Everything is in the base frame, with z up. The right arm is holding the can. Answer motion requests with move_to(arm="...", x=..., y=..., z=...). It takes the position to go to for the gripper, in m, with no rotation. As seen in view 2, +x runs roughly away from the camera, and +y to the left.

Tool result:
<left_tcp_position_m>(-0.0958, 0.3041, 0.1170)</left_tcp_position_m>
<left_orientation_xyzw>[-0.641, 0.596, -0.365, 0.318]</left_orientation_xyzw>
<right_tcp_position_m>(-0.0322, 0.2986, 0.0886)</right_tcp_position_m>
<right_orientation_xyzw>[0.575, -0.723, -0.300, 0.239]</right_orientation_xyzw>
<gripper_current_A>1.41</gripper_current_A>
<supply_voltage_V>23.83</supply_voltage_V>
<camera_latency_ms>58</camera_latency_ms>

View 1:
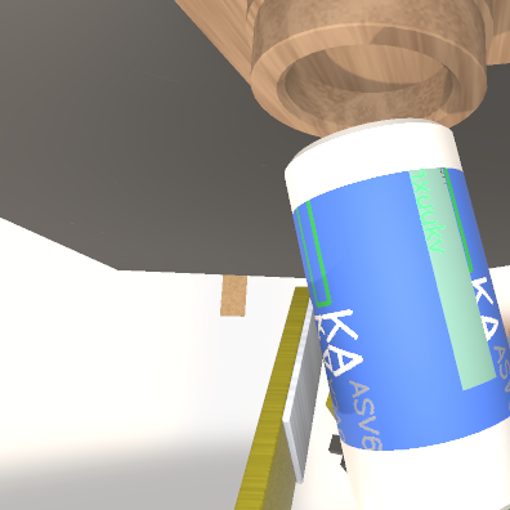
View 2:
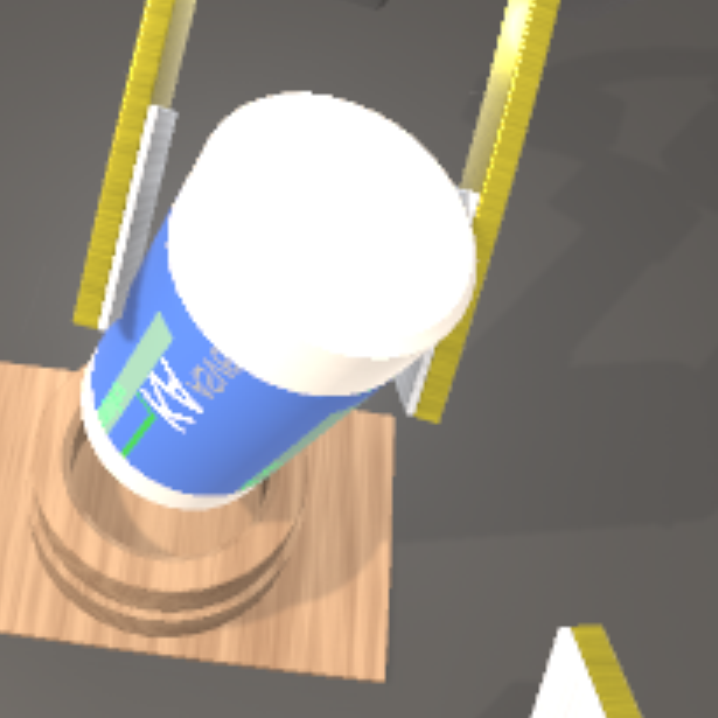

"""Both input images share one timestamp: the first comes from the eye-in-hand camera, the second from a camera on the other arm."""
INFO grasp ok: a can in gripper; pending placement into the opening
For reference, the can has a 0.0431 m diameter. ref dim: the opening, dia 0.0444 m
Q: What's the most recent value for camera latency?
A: 58 ms
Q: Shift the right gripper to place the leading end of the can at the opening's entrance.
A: move_to(arm="right", x=-0.0352, y=0.2994, z=0.0725)
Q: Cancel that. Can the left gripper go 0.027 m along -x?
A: move_to(arm="left", x=-0.1228, y=0.3041, z=0.1170)
